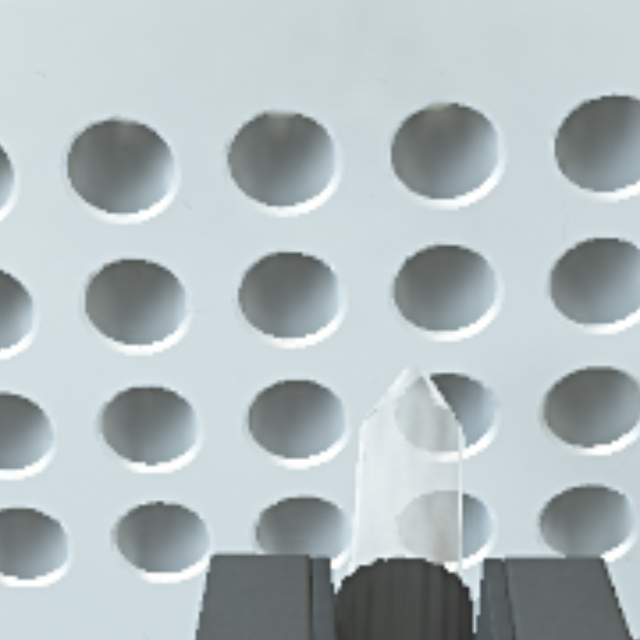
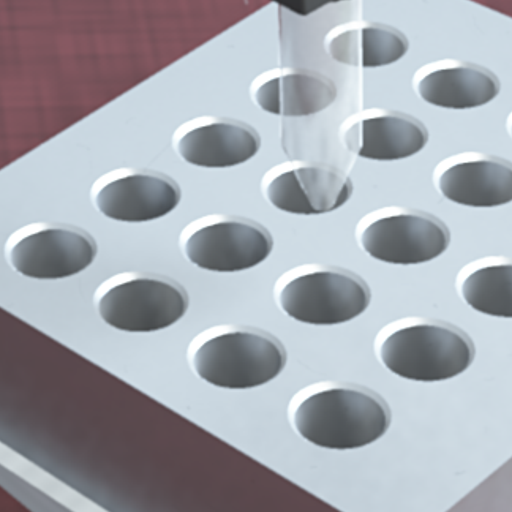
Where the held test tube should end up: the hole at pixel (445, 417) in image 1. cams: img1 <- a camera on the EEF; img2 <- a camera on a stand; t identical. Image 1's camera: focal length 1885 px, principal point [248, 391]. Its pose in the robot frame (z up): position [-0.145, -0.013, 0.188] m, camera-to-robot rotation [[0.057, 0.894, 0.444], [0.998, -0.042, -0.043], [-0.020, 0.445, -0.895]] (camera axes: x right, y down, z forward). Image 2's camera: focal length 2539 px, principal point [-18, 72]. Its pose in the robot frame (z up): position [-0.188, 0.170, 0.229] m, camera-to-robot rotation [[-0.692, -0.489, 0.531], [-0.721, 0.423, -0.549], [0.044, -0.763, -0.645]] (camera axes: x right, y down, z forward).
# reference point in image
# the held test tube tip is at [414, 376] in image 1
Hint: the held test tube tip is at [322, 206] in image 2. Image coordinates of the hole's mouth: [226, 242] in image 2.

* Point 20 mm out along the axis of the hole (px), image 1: [462, 553]
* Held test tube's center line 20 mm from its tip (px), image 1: [407, 537]
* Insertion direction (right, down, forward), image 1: [0.01, -0.58, 0.81]
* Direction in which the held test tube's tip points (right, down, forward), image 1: [0.09, -0.66, 0.74]
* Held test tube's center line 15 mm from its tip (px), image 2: [320, 85]
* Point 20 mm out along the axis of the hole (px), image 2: [223, 99]
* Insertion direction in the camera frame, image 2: [0.07, 0.83, 0.55]
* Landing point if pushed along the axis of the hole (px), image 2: [322, 269]
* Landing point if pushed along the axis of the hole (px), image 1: [408, 320]
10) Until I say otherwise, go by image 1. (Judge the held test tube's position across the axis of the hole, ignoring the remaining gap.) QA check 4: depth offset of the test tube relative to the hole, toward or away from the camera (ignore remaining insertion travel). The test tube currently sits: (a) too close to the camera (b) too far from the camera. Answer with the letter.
a
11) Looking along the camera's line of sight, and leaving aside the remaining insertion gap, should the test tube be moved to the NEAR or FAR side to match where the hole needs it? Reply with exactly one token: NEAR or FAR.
FAR
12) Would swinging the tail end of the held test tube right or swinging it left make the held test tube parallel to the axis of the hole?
Right
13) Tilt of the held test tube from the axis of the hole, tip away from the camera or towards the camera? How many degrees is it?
5.1° towards
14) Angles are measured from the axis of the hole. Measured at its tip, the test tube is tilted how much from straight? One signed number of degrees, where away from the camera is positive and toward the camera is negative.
-5.1°
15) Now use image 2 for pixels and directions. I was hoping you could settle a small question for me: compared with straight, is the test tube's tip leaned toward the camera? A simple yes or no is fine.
Yes
